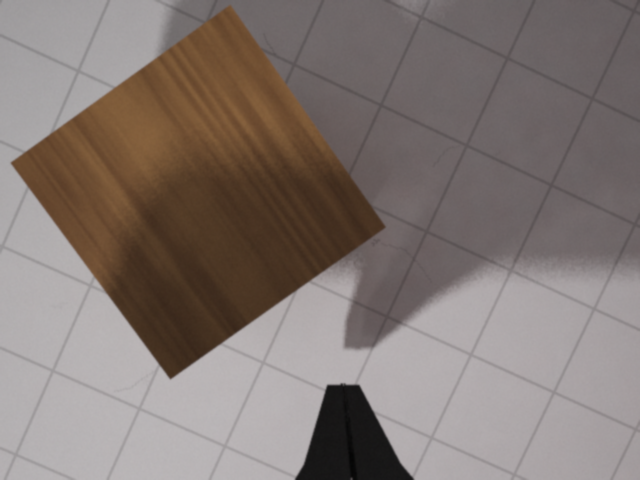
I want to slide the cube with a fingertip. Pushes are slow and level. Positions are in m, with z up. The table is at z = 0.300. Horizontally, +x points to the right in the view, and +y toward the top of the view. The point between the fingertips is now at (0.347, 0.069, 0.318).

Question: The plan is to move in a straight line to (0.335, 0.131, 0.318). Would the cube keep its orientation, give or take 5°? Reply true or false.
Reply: false

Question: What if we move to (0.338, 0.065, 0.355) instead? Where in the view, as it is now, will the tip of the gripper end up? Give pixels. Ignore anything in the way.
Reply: (318, 463)
